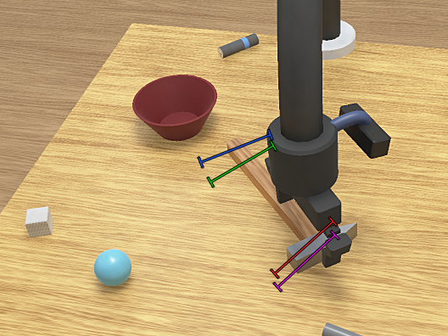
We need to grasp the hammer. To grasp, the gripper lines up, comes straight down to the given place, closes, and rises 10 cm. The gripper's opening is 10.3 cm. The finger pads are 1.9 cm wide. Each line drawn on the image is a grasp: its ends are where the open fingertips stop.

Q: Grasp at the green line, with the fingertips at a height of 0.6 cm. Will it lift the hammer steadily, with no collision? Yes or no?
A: No
